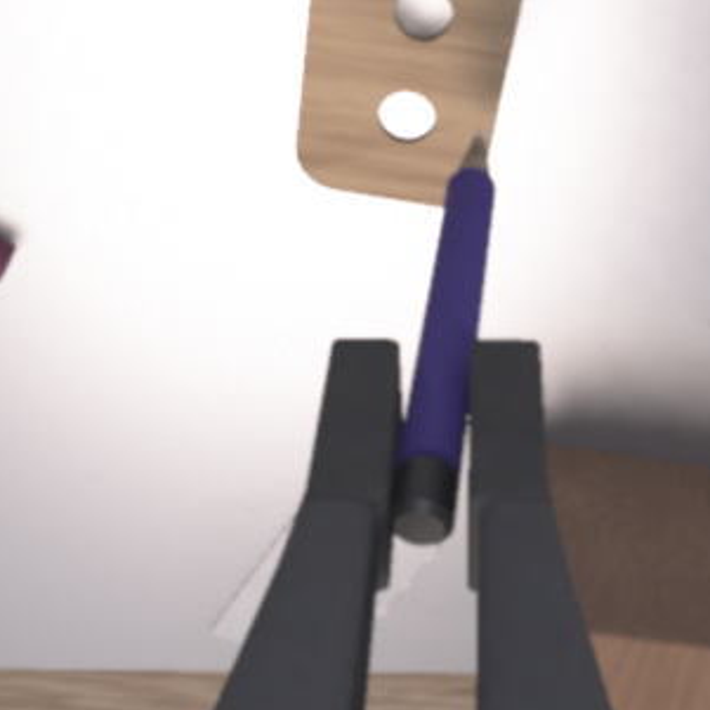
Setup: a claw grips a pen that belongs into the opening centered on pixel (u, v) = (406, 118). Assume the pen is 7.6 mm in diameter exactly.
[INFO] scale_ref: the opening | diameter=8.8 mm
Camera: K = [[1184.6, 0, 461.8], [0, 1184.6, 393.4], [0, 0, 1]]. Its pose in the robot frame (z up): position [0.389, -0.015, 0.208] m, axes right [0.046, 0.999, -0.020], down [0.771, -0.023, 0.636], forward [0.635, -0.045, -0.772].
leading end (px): (481, 128)
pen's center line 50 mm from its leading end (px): (450, 324)
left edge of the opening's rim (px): (379, 116)
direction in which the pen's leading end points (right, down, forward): [0.09, -0.68, 0.73]
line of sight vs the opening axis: 27°
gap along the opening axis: 3 mm
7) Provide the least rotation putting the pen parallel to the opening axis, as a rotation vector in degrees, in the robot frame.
[-4, -3, 0]
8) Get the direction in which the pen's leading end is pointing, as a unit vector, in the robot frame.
[-0.05, 0.07, -1.00]
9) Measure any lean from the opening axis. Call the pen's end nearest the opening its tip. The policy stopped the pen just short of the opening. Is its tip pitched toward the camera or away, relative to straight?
Its tip is pitched toward the camera.
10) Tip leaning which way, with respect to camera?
Toward the camera.
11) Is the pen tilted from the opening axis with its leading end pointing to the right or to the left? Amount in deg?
right, 4°
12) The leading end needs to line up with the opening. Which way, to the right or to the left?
left
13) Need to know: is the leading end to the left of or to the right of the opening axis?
right
